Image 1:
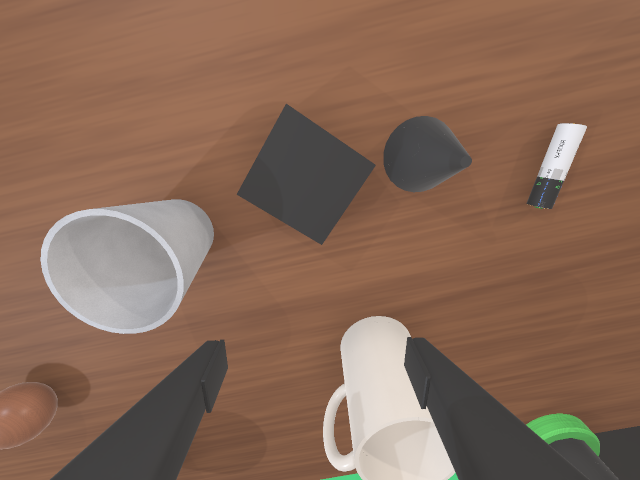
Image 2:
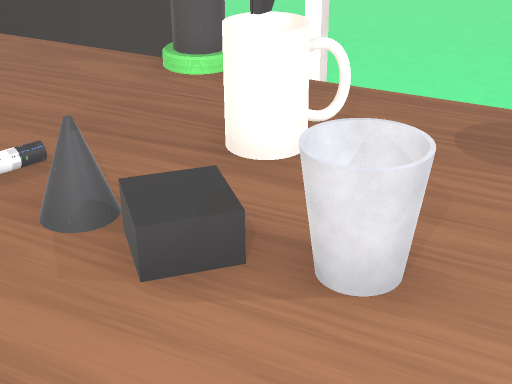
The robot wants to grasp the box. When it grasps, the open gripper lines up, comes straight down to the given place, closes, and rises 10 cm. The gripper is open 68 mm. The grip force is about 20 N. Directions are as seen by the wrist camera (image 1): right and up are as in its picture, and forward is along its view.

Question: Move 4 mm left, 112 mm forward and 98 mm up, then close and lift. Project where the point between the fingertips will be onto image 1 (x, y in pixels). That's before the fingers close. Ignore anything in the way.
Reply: [313, 168]

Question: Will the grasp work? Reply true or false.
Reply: false

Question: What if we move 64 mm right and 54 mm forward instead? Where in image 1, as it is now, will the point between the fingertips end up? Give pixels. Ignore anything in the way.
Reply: [430, 315]

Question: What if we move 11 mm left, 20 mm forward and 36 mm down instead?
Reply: [293, 415]

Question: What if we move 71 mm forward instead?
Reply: [317, 307]

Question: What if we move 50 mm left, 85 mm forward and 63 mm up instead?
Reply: [243, 209]

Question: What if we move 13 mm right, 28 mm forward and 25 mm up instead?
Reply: [343, 278]

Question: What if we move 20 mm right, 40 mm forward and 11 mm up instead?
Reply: [356, 300]

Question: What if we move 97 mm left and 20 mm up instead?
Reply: [60, 299]

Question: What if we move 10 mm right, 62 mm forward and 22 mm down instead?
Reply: [334, 348]
